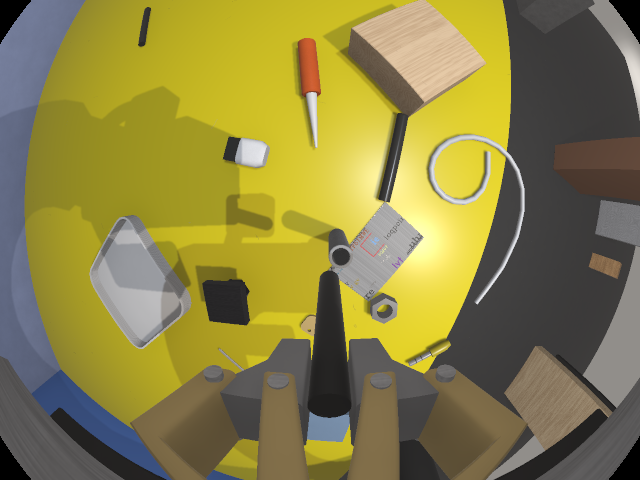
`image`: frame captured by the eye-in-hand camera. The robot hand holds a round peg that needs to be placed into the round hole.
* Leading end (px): (329, 279)
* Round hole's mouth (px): (340, 256)
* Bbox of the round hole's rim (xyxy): [331, 248, 349, 265]
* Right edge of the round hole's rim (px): (349, 256)
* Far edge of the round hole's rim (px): (341, 265)
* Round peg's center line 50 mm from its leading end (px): (329, 330)
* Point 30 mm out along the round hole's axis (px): (343, 272)
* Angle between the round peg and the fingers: 2°
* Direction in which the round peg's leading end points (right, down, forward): [0.03, -0.23, 0.97]
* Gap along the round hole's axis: 20.5 mm
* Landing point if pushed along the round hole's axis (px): (329, 268)
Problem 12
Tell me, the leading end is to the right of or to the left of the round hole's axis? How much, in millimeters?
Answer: Left, 8.1 mm
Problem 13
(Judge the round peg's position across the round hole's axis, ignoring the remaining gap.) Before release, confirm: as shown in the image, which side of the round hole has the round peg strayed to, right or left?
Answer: Left
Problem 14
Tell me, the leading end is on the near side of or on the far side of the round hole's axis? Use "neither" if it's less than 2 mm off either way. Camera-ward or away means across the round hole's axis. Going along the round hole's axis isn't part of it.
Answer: Far side
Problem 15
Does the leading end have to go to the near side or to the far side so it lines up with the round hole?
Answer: Near side
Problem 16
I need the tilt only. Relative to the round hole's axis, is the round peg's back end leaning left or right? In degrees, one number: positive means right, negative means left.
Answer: 0
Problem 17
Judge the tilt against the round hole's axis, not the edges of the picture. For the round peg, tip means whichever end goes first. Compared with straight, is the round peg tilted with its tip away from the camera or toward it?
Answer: It's tilted with its tip toward the camera.
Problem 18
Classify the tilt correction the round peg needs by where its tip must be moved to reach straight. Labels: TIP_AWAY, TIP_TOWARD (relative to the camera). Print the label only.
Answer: TIP_AWAY
